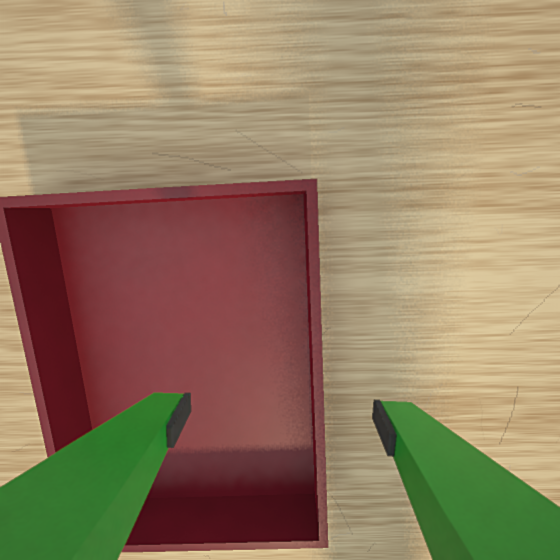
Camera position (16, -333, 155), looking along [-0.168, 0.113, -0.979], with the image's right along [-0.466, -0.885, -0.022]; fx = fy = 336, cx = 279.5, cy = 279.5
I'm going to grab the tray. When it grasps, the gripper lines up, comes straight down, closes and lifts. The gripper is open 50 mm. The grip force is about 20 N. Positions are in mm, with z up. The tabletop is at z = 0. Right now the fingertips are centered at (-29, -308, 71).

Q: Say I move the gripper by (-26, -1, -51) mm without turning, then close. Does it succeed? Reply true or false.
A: true

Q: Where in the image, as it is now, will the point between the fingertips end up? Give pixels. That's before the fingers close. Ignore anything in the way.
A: (313, 385)

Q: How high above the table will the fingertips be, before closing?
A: 20 mm

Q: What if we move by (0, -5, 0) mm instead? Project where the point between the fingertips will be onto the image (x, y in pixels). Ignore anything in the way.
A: (296, 398)

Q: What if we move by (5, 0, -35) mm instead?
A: (276, 341)

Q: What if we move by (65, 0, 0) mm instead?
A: (157, 189)

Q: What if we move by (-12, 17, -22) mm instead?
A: (255, 417)
